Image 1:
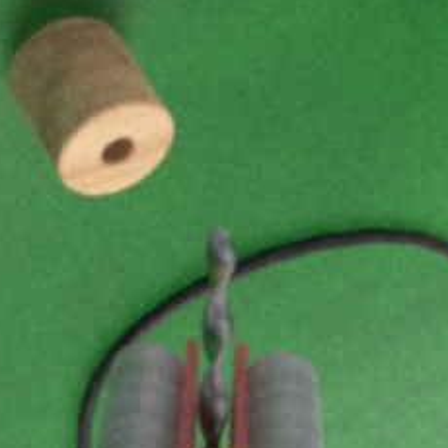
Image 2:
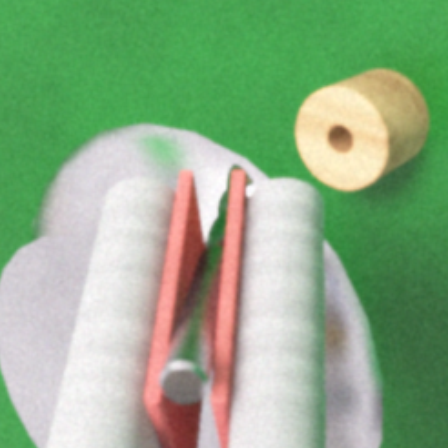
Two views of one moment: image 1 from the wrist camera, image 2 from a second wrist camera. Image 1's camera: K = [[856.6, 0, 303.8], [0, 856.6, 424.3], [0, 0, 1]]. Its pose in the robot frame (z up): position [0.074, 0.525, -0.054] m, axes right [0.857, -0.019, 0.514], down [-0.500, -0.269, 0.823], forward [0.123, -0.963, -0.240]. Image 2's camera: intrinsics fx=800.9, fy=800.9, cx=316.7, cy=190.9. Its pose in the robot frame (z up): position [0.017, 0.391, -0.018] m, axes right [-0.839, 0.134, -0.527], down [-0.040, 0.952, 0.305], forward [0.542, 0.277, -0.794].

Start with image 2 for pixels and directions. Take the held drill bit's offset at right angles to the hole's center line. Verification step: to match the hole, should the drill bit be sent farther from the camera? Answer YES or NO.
NO
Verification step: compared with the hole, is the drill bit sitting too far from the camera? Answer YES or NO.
YES
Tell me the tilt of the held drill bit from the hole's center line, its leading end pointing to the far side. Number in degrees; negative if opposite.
+29
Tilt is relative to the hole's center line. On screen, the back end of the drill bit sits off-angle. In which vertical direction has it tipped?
Down
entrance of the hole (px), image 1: (118, 152)
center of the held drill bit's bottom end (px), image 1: (222, 233)
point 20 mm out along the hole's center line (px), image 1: (187, 263)
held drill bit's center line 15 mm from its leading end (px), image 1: (217, 334)
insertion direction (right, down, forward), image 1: [-0.51, -0.82, 0.24]
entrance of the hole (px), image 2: (339, 140)
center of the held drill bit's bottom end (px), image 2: (241, 175)
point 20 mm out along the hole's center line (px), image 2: (270, 175)
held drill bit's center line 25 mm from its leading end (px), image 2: (223, 240)
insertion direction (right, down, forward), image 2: [0.53, -0.30, 0.79]
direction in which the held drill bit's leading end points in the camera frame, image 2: [0.00, -0.34, 0.94]
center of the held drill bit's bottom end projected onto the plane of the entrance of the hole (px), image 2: (308, 143)
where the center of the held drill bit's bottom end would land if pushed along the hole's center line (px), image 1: (156, 129)
